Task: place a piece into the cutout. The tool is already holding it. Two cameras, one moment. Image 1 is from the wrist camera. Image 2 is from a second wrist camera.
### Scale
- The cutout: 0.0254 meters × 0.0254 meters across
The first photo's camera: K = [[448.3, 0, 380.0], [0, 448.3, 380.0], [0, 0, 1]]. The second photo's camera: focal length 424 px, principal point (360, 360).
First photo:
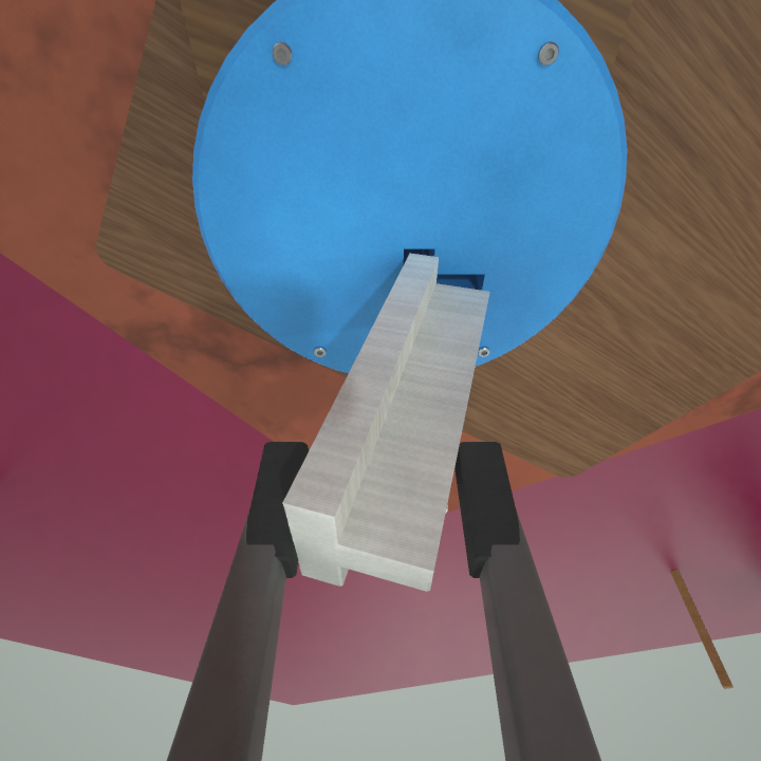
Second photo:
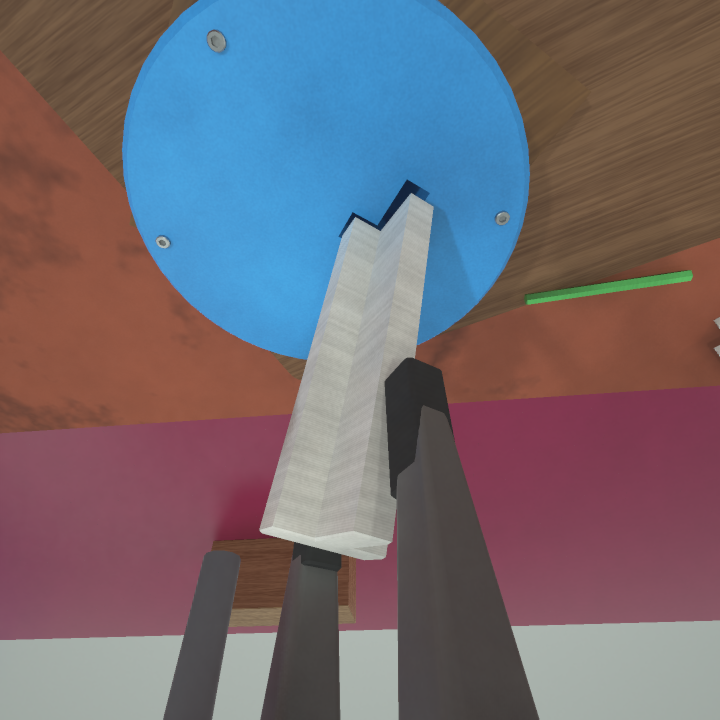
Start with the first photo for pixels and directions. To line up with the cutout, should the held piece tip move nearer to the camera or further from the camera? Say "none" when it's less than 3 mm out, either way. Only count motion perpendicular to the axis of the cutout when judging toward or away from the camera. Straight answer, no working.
none

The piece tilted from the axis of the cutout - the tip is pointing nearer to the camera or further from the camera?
Further

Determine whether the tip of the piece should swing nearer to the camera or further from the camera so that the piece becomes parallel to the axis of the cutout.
Nearer

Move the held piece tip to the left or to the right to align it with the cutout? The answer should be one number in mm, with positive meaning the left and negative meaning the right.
0.9

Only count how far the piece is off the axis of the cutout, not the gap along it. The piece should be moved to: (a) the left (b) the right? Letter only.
a

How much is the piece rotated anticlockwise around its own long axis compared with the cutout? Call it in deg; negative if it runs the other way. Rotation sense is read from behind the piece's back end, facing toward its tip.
0.0

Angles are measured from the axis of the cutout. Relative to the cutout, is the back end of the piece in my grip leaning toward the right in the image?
No
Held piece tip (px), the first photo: (447, 295)
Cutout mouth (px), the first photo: (442, 285)
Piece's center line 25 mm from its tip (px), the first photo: (431, 343)
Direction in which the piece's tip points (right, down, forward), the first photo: [0.28, -0.65, 0.71]
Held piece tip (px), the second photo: (398, 227)
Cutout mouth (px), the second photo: (394, 222)
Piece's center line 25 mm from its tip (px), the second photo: (386, 291)
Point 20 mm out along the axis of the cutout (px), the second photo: (398, 257)
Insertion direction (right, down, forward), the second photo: [0.00, -0.71, 0.71]
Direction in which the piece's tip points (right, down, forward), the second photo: [0.17, -0.83, 0.52]
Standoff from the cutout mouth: 5.0 mm
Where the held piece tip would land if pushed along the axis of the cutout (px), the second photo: (396, 219)
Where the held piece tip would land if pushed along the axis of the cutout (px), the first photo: (445, 286)
